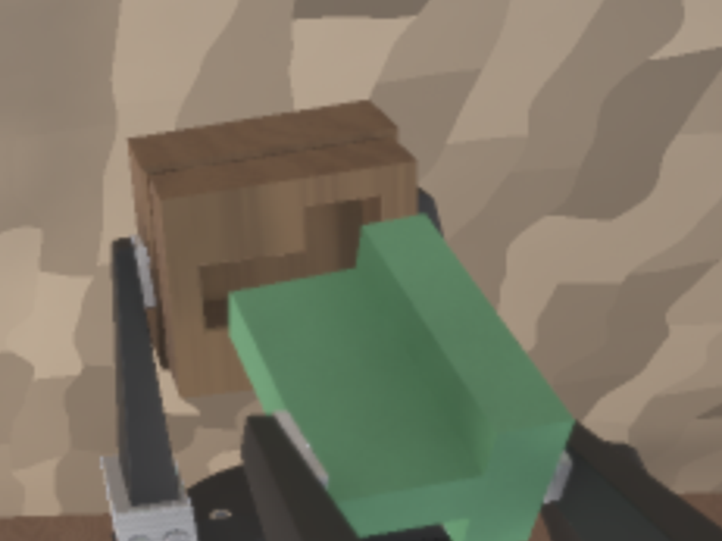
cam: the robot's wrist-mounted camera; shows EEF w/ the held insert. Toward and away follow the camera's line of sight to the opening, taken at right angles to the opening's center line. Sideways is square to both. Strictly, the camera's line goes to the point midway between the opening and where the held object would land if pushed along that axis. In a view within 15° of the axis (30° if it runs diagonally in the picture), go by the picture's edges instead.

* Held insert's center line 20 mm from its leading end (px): (373, 389)
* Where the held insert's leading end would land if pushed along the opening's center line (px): (268, 215)

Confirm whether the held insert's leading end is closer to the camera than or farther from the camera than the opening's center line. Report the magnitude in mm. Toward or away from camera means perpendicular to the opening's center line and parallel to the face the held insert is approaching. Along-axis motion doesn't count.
17.0 mm closer

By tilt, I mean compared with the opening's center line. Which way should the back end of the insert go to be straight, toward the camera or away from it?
Toward the camera, by 18°.

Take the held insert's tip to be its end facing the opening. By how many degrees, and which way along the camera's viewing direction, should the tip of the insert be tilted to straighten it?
18° away from the camera
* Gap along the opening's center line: 31.0 mm
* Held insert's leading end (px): (320, 296)
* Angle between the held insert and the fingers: 12°
